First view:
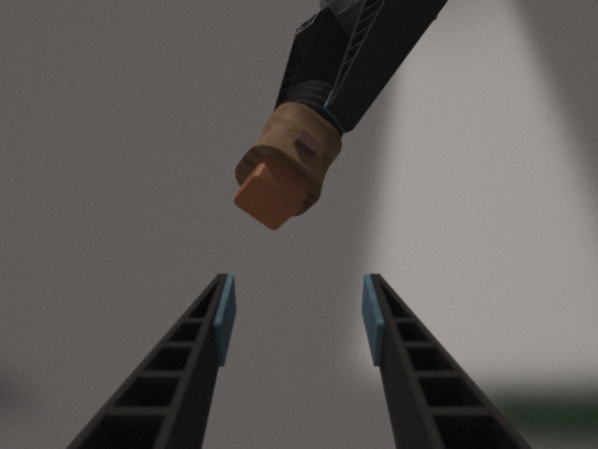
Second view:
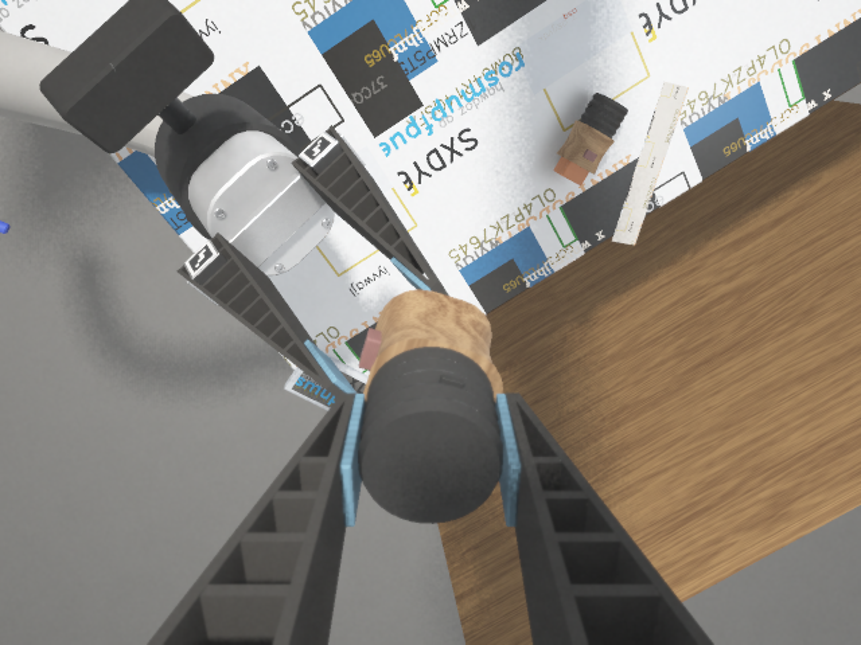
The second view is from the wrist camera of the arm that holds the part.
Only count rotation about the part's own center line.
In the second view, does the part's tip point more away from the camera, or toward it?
Away
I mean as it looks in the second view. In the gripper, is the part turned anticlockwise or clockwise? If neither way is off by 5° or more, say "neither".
Clockwise
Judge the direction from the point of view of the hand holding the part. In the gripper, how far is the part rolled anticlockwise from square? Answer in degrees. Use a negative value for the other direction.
-17.4
